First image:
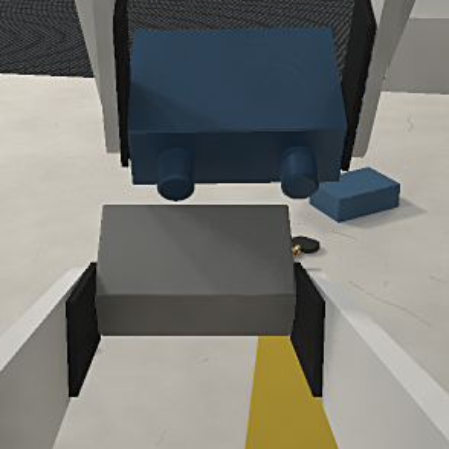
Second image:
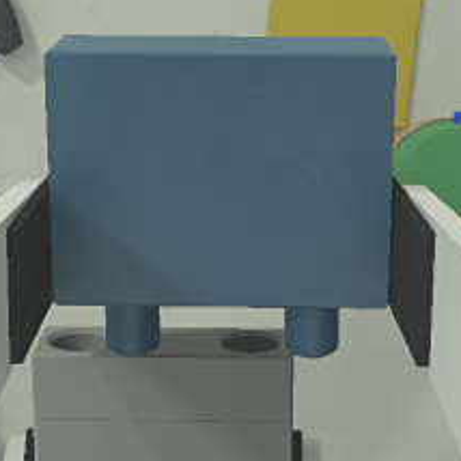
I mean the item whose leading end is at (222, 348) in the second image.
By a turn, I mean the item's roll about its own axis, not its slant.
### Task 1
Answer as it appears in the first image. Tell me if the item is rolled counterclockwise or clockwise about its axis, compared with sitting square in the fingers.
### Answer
Counterclockwise

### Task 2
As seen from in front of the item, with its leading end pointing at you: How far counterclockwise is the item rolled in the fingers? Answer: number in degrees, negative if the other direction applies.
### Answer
+2

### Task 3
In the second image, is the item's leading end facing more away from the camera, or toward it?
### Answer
Away
